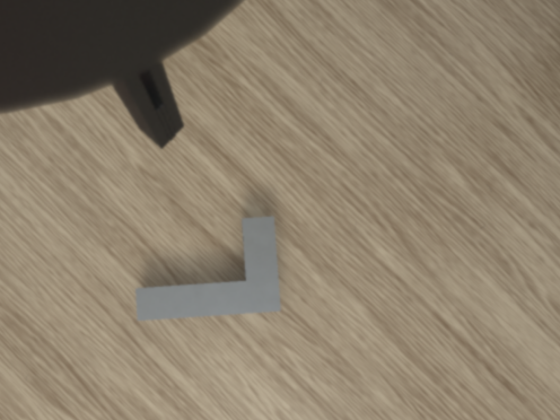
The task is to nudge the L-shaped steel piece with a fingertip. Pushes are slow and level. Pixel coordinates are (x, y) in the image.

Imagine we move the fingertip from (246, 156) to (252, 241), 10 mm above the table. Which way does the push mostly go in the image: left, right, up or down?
down

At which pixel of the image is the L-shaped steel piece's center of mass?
(224, 284)

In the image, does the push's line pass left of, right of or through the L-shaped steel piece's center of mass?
Right of it

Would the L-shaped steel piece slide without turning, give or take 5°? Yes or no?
No
